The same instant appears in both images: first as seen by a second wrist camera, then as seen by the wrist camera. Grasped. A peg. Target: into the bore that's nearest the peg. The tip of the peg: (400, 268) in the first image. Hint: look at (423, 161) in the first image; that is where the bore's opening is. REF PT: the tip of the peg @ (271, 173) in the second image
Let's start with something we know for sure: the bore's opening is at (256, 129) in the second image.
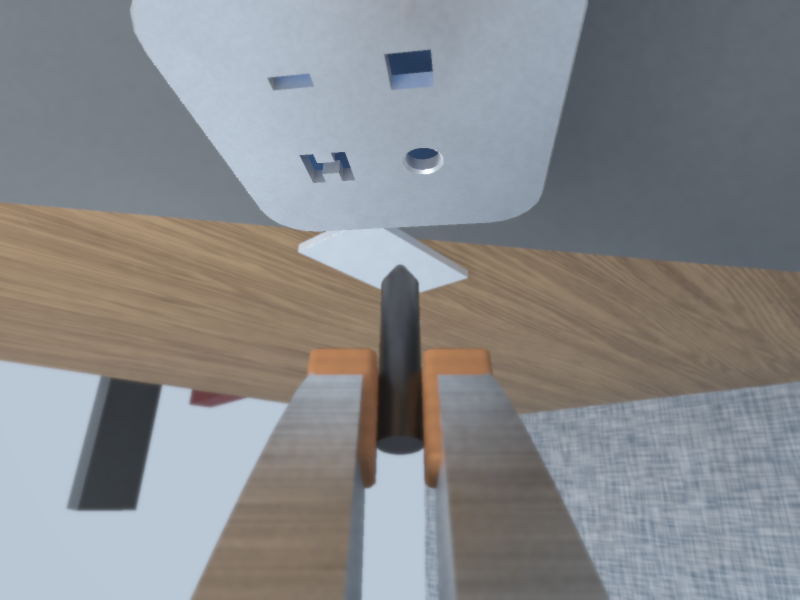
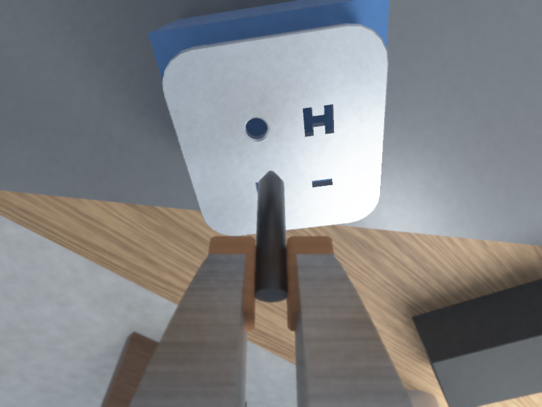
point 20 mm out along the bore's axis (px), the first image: (422, 253)
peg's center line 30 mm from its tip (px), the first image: (400, 436)
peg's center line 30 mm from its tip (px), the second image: (271, 289)
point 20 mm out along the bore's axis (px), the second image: (255, 159)
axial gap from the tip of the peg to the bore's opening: 24 mm
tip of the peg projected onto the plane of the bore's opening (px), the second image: (269, 135)
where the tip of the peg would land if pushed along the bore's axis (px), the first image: (402, 154)
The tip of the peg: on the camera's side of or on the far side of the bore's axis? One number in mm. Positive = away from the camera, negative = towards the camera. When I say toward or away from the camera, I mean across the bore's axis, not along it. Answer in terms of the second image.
2
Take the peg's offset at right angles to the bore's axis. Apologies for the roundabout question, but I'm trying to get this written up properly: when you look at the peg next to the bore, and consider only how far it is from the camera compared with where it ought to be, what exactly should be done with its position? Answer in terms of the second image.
Move it closer to the camera
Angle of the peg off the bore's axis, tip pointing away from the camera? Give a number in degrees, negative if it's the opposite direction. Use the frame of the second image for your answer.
-17
